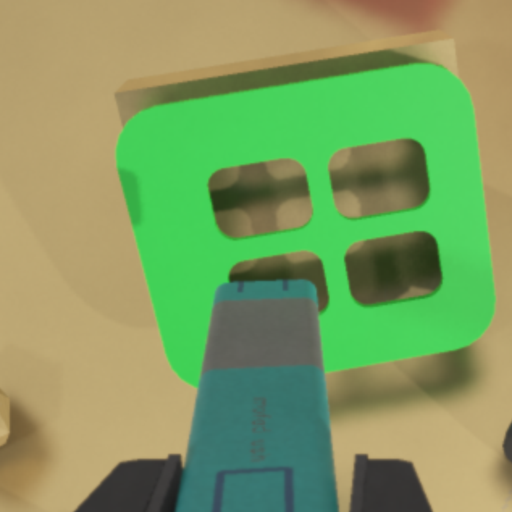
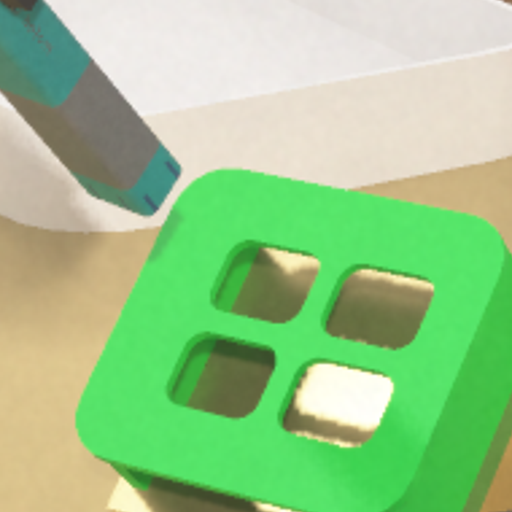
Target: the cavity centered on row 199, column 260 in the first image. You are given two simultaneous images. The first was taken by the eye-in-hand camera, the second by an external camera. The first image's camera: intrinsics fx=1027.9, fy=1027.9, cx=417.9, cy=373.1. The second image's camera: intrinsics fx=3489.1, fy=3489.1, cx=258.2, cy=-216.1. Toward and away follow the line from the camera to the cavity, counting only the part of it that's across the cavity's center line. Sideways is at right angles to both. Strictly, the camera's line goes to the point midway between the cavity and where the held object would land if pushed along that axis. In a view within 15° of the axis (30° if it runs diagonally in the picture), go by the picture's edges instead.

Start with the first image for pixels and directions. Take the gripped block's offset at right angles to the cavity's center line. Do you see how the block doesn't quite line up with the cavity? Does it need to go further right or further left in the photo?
It needs to go further left.

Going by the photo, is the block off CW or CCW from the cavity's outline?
It's off 8° CW.

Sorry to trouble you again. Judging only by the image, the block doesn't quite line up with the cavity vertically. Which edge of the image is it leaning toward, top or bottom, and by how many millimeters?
Bottom, 6.3 mm

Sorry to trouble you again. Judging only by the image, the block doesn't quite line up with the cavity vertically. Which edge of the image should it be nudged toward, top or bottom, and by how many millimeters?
Top, 6.3 mm
